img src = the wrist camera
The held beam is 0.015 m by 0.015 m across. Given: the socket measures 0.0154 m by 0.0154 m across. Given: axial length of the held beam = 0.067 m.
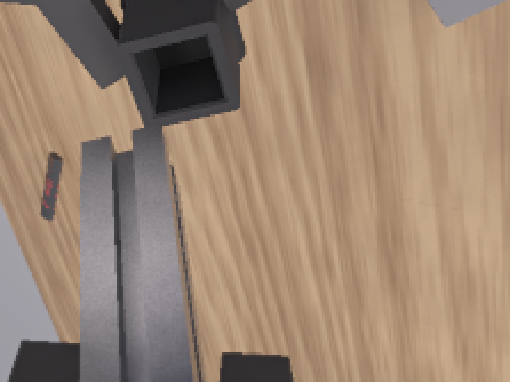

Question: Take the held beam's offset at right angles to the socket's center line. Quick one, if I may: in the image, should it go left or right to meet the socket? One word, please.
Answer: right

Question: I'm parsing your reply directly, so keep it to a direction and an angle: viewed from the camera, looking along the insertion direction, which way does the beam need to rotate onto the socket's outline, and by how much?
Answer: counterclockwise 3.9°

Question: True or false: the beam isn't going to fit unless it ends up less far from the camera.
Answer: True

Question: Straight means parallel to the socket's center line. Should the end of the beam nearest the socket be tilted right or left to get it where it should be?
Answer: right
